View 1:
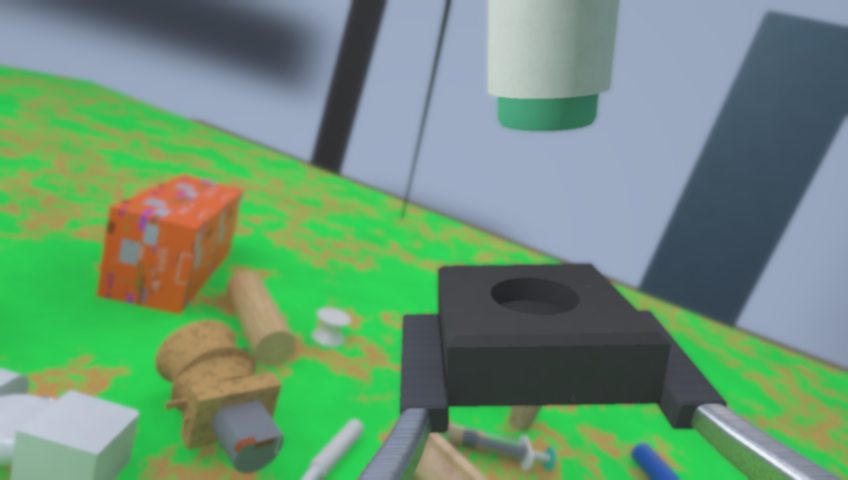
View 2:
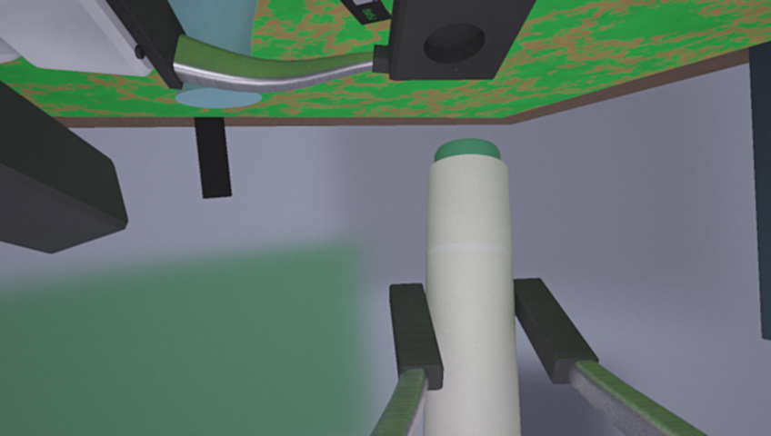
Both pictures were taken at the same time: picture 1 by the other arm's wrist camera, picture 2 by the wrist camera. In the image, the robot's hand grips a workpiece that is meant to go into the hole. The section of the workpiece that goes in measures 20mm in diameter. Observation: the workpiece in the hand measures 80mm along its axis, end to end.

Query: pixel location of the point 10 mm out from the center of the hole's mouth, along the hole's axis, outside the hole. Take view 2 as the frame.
(456, 70)

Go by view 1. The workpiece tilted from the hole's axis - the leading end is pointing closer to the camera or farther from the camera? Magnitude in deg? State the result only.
6 deg farther

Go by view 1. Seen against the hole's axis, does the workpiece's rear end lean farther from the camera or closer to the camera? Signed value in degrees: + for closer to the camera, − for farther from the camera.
6

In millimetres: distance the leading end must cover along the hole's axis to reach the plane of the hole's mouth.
40 mm

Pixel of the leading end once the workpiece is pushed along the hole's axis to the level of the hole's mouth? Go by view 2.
(454, 44)

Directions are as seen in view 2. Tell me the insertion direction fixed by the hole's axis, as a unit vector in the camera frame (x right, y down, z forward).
[-0.04, -0.96, 0.27]

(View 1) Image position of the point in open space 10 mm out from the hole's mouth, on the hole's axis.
(536, 255)

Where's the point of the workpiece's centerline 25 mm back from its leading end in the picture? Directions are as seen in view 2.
(467, 229)

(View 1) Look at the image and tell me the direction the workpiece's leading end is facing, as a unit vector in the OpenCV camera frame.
[0.06, 0.91, 0.42]

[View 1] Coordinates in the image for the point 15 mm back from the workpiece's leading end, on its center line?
(549, 45)

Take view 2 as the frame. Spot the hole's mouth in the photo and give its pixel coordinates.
(453, 44)

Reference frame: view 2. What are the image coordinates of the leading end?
(466, 153)

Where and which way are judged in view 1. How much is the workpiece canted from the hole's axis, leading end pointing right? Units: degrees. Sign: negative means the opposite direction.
1

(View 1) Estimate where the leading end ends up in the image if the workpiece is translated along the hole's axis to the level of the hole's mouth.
(533, 294)

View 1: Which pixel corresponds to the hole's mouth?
(534, 294)

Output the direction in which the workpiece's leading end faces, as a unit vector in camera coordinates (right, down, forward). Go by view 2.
[0.06, -0.95, 0.32]

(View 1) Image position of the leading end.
(545, 121)

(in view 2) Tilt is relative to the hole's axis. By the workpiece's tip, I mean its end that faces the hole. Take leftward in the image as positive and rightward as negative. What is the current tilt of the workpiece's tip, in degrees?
-5°
